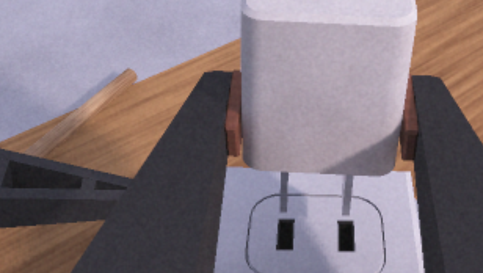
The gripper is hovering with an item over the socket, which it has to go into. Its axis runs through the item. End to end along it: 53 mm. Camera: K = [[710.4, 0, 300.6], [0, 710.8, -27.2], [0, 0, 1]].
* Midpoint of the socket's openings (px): [315, 234]
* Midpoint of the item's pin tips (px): [314, 203]
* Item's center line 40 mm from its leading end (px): [324, 50]
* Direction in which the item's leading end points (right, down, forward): [-0.04, 0.85, 0.53]
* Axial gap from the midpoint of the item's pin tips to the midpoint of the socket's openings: 7 mm
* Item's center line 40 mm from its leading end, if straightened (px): [317, 40]
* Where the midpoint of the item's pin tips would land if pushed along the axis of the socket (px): [314, 227]
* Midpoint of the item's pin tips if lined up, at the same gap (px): [316, 210]

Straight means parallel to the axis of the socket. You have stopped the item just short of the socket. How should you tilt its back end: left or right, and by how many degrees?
Left, 2°

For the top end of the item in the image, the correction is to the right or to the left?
left

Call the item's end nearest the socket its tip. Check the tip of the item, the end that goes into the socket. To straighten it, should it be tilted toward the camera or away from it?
Toward the camera

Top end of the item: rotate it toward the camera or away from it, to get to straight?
Away

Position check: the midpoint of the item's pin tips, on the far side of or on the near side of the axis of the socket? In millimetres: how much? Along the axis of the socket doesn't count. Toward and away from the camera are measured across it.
Far side, 2 mm
